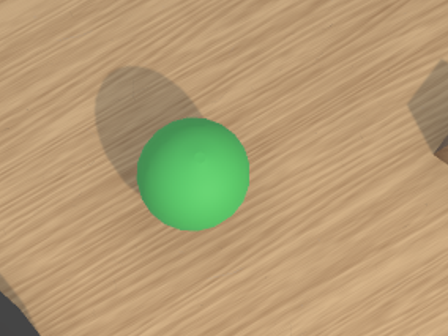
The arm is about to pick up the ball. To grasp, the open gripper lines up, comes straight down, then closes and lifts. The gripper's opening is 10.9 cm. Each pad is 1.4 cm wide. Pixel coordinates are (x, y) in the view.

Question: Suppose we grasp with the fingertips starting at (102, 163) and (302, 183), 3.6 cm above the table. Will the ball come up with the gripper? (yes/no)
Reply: yes
